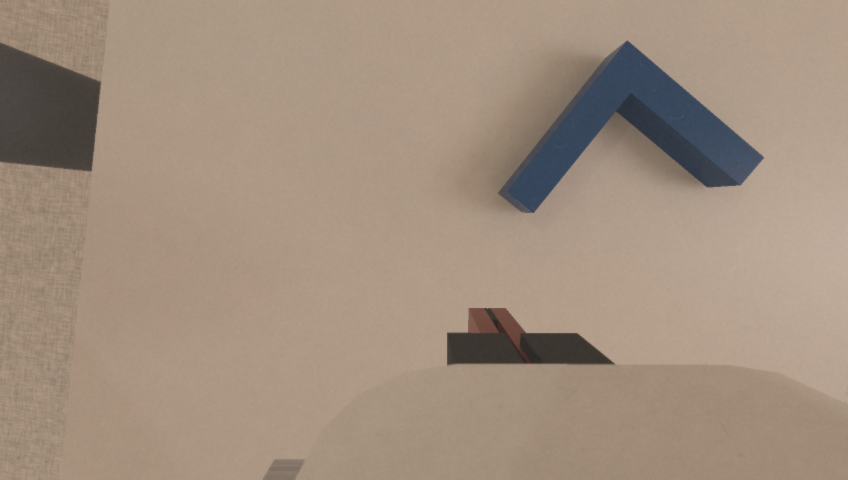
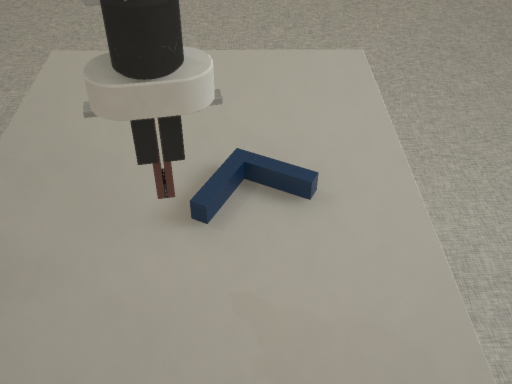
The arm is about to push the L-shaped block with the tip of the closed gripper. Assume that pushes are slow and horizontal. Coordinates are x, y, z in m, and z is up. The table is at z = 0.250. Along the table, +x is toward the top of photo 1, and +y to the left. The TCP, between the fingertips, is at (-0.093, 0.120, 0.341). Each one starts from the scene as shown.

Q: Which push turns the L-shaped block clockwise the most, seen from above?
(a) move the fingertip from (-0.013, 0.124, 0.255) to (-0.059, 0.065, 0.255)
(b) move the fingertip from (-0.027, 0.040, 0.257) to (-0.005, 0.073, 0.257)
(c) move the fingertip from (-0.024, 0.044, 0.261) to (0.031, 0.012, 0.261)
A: (b)

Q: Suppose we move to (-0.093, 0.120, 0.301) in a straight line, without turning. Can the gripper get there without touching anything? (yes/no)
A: yes

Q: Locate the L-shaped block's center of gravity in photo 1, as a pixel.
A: (620, 131)
